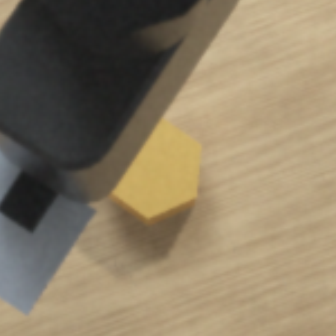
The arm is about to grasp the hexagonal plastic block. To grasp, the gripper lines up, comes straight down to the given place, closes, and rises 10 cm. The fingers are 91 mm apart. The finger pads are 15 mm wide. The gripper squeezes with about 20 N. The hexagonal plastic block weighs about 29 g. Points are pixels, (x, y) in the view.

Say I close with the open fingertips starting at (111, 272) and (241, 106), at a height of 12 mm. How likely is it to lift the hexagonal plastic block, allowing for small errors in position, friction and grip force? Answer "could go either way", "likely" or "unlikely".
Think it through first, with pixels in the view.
Way in: clear.
The fingers overlap it by 13 mm from their tips.
Width at the pads: 38 mm
Once gripped, the pads press on it head-on.
Weight: about 29 g
Center of mass: (153, 171), 13 mm horizontally from the middle of where it's gripped
The pads can hold that.
Answer: likely
